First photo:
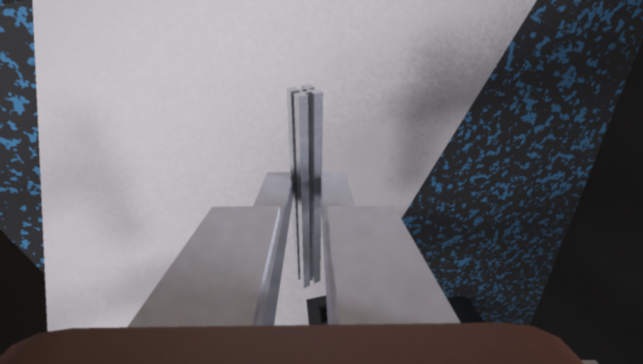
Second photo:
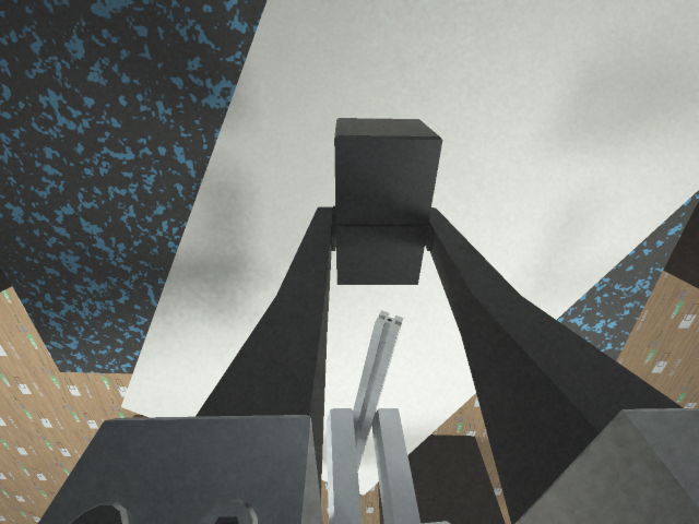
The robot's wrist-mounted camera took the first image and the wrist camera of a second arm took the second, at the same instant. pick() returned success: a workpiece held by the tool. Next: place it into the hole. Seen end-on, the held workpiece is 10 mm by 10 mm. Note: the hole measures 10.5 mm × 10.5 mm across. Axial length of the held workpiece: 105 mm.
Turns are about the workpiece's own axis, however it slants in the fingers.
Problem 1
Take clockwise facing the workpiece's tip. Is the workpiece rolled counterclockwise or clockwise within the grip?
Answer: Clockwise
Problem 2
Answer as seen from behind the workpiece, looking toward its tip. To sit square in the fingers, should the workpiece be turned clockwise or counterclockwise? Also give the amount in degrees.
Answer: 29 degrees clockwise
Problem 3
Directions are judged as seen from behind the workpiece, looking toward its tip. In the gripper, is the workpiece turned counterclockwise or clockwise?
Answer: Counterclockwise
